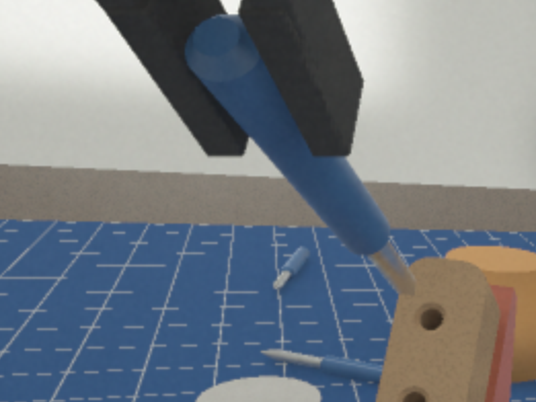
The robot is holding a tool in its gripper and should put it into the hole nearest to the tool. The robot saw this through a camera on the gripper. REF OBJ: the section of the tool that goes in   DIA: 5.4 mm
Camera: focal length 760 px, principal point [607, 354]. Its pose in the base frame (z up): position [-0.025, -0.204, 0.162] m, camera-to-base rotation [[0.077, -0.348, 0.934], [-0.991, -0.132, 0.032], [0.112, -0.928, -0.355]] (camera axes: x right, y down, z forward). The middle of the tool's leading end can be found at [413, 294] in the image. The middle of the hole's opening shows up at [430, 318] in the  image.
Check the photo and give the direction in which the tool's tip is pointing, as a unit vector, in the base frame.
[0.82, 0.00, -0.57]
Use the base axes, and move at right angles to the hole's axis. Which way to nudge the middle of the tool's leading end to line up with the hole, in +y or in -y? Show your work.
Move right ≈ -1.2 mm, along [0.08, -0.99, 0.11]
Move down in the image ≈ -1.2 mm, along [-0.57, -0.14, -0.81]
y: -1.2 × -0.99 + -1.2 × -0.14 = 1.4 mm
Answer: +y
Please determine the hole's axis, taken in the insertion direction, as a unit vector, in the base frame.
[0.82, 0.00, -0.57]
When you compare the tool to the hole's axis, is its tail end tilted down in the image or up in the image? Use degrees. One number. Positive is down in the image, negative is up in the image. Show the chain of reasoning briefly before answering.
Tip at [413, 294]
50 mm back along its center line: [342, 201]
If it were straight, that would be at [342, 202]
The difference has a component of 1.2 px up in the image
At about 5.28 px/mm, that's 1.2 / 5.28 = 0.2 mm
Its tail end leans asin(0.2 / 50) = 0° that way
Answer: 0
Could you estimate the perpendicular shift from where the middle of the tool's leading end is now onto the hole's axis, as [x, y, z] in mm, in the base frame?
[0.6, 1.3, 0.9]
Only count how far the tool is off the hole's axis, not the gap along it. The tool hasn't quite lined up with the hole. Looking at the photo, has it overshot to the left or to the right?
It has overshot to the right.
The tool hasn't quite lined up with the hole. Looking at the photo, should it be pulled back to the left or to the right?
It should be pulled back to the left.
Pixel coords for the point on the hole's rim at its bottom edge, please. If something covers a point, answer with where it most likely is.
[429, 329]
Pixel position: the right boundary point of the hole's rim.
[442, 318]
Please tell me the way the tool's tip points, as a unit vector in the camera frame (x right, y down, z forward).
[0.00, 0.25, 0.97]
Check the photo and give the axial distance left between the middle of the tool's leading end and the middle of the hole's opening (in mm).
23.1
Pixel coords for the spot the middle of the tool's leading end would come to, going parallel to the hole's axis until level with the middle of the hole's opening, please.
[434, 322]
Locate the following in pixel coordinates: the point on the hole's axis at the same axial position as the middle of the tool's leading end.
[408, 289]
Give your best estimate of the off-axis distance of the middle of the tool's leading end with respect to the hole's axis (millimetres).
1.7
